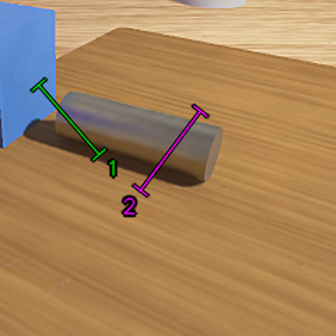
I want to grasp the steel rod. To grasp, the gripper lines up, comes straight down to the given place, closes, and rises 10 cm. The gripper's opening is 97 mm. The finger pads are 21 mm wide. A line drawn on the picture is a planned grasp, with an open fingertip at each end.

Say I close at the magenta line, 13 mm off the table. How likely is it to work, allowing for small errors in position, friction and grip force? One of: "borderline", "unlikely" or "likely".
likely
